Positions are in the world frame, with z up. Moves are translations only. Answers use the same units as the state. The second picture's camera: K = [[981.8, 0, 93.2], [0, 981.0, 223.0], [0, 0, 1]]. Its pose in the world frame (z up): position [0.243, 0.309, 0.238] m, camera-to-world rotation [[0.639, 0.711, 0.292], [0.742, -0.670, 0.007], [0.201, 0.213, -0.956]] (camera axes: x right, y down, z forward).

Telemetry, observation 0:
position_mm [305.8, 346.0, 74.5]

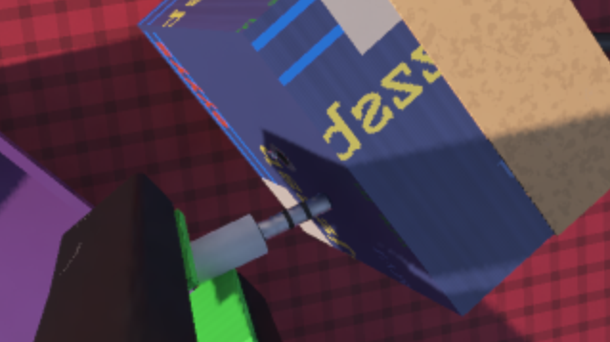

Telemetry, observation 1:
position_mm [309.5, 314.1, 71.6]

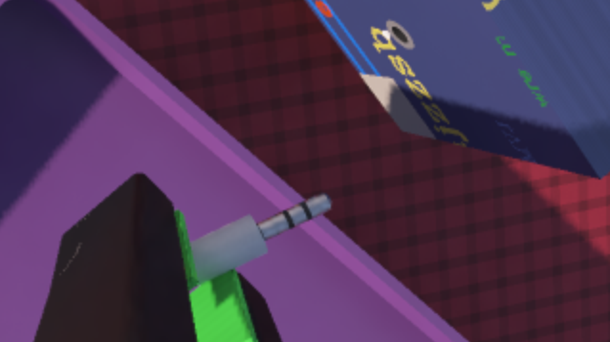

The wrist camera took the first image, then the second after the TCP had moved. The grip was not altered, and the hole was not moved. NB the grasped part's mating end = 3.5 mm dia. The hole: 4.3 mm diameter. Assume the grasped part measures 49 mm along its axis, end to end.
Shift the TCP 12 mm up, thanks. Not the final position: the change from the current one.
[0.0, 0.0, 12.0]
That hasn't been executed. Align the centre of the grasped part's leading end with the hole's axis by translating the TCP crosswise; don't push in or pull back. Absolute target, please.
[301.3, 314.1, 55.4]
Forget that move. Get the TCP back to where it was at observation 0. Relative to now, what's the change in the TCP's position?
[-3.7, 31.9, 2.9]
